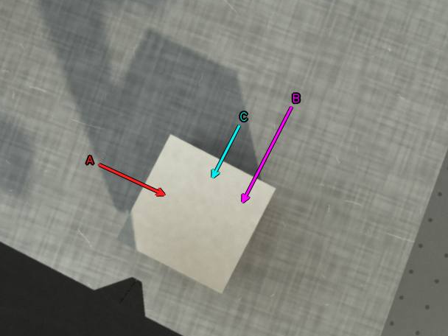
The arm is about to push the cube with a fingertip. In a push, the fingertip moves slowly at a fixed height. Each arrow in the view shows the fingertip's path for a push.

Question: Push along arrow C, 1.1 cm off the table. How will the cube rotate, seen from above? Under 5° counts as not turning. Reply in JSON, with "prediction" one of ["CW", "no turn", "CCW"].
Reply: {"prediction": "no turn"}
